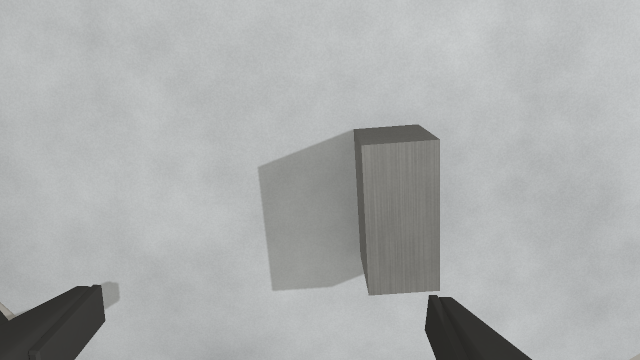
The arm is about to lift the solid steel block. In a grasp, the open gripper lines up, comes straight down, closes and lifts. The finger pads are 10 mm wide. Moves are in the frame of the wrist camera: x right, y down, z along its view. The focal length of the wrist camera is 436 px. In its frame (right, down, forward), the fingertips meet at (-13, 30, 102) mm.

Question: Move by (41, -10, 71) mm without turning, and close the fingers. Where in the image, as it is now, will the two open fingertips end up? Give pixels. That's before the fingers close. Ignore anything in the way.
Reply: (295, 227) and (484, 233)

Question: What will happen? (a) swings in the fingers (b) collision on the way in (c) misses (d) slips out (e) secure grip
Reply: e

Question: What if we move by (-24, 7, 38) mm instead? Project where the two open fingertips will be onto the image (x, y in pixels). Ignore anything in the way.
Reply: (89, 290) and (324, 297)

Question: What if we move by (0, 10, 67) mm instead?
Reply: (190, 280) and (384, 286)
